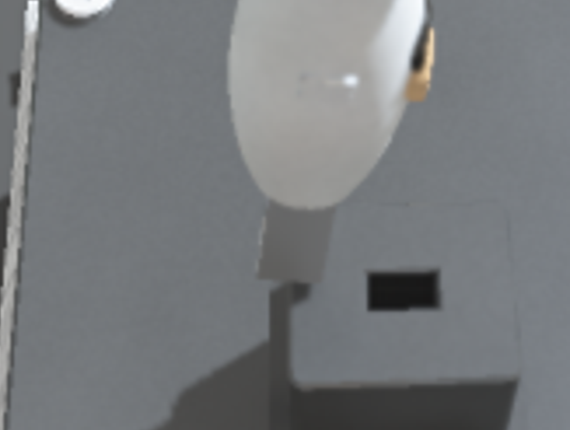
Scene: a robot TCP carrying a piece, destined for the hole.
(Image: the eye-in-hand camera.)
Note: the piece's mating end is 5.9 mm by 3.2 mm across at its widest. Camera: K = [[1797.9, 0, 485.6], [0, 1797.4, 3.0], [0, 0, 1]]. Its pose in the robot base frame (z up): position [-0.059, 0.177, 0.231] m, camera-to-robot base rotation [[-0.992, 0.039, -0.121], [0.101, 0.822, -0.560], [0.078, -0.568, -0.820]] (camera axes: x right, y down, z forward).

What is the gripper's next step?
Tilt the piece's top 6° left and 9° closer to the camera, pivoting on its tip. Twist it 3° counterclockwise, as seen from its top. Shift the piece 10.4 mm right and 1.3 mm closer to the camera. Then slide it straight in.
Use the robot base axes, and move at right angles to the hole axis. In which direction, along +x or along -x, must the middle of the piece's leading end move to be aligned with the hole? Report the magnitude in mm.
-x, 10.3 mm
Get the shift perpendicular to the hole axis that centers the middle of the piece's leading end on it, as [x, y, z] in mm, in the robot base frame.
[-10.3, 2.2, 0.0]
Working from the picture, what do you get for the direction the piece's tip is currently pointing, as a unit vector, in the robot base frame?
[0.11, 0.14, -0.98]
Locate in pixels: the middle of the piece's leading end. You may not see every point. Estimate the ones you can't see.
[289, 267]
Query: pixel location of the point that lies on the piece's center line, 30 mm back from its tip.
[324, 51]
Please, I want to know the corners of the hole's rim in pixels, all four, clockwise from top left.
[366, 272], [436, 270], [439, 307], [367, 310]
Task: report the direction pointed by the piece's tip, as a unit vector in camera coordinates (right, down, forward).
[-0.17, 0.68, 0.71]
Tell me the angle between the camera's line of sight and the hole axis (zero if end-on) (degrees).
26°
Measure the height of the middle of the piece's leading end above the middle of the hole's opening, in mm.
1.5 mm
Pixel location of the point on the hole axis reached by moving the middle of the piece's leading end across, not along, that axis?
[403, 282]
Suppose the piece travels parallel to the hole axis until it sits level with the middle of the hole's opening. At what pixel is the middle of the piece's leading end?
[290, 275]
